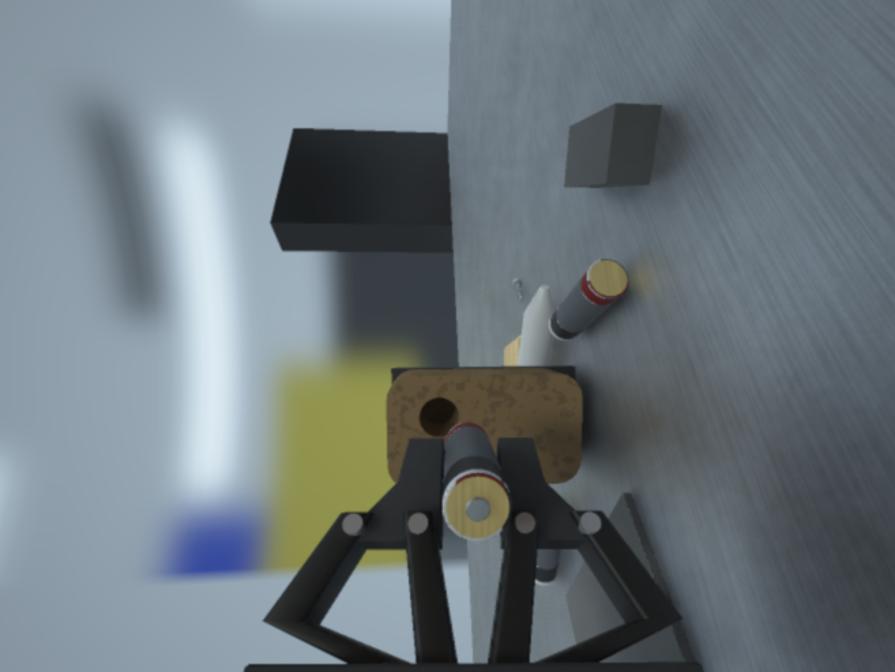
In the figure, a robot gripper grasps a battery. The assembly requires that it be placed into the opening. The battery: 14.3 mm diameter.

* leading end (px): x=467, y=444
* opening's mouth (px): x=439, y=417
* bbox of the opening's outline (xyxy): [419, 397, 459, 436]
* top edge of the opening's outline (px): x=439, y=397
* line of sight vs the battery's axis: 15 deg
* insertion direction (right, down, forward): [-0.09, -0.06, 0.99]
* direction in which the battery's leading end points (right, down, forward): [-0.04, -0.06, 1.00]
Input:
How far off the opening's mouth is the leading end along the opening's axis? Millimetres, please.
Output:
Hard to tell when looking along the axis: about 22 to 40 mm. A side view would settle it.
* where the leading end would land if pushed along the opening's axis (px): x=461, y=424
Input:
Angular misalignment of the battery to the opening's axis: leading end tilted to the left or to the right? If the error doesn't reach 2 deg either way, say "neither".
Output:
right
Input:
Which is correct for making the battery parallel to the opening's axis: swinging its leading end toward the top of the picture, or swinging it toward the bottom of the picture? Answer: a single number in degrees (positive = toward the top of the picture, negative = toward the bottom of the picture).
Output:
0
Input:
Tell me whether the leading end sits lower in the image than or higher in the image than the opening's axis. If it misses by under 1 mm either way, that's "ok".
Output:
lower
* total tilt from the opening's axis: 2 deg
